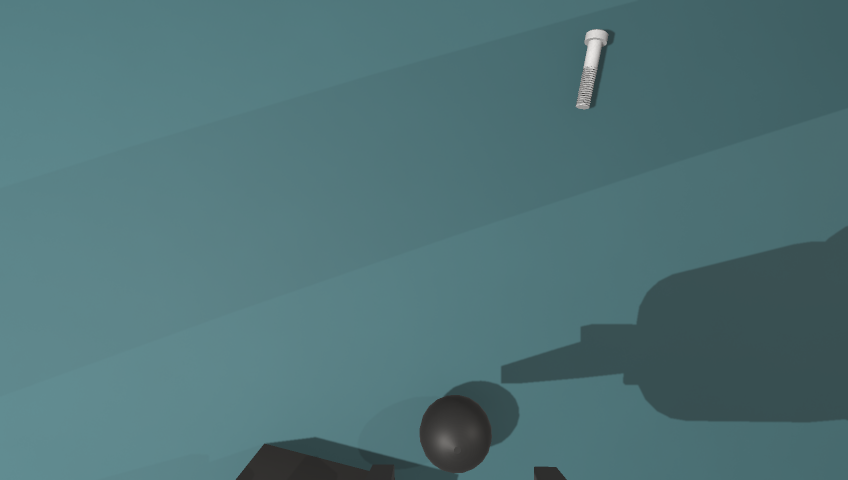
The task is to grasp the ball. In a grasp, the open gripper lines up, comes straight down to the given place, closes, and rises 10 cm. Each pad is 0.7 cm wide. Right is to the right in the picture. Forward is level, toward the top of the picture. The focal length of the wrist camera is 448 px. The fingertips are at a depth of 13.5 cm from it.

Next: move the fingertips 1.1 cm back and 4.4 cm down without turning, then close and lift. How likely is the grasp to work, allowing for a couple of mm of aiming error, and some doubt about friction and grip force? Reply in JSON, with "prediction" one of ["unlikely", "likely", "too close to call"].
{"prediction": "too close to call"}
